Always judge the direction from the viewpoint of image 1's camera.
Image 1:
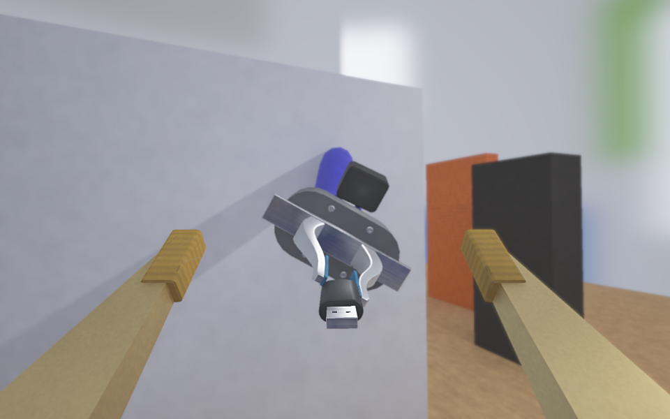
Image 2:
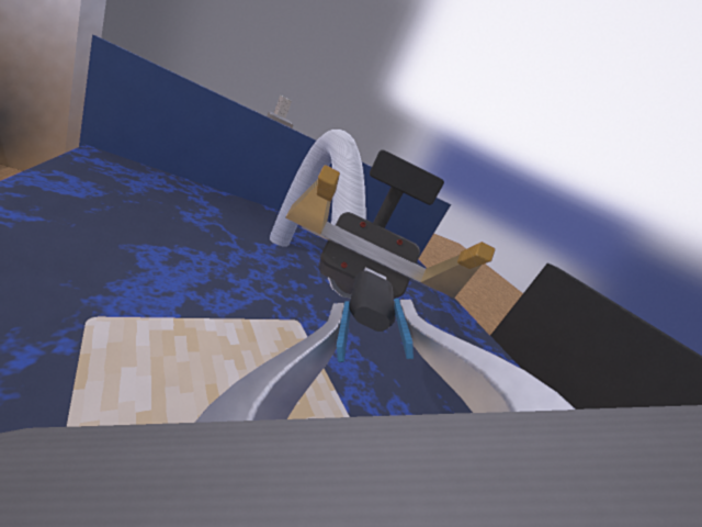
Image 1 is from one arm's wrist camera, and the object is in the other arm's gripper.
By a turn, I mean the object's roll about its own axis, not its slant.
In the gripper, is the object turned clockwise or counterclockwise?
counterclockwise

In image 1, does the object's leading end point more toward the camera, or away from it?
toward
